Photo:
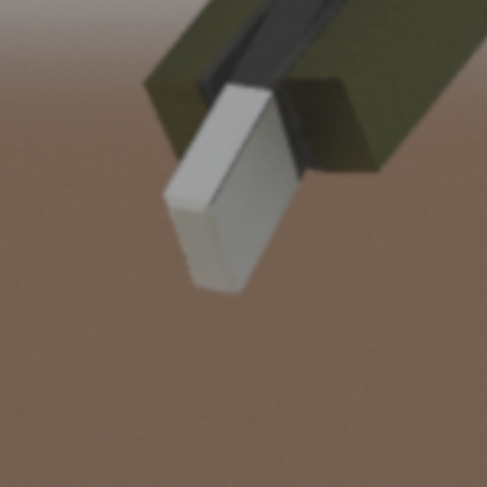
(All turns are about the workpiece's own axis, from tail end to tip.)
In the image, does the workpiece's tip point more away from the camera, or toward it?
Toward
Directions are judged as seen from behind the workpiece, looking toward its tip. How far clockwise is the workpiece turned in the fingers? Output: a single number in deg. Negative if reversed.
-13.2
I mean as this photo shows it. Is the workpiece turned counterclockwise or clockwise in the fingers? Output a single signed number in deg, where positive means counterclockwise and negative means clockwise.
-13.2
